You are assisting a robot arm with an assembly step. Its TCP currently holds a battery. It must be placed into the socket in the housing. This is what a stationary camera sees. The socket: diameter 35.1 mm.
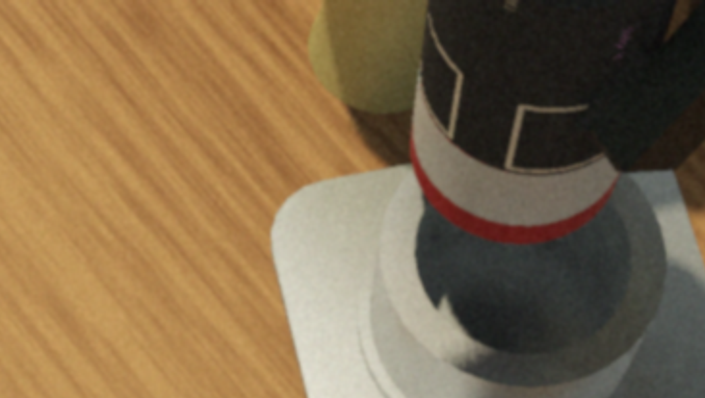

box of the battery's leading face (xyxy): [411, 64, 619, 244]
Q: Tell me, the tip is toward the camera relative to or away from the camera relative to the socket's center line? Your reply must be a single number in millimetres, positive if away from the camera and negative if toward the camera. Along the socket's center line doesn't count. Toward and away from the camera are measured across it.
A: 11
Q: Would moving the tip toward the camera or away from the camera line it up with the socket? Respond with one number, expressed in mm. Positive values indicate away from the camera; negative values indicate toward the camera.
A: -11
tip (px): [515, 152]
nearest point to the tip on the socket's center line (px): [533, 223]
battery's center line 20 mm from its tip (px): [531, 80]
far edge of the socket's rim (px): [551, 161]
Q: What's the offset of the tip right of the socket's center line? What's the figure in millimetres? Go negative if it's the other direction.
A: -6
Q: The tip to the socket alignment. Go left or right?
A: right
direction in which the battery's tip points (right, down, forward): [-0.01, 0.37, 0.93]
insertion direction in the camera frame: [-0.03, 0.33, 0.94]
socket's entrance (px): [523, 253]
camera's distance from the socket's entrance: 29.2 cm
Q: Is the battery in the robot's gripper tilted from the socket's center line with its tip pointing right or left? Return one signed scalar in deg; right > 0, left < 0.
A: 2
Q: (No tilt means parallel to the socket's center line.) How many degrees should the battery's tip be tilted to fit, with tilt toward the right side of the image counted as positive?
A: -2°
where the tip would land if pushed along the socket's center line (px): [505, 184]
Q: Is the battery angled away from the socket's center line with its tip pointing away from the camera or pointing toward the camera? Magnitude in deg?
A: 2° toward
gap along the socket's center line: 11 mm
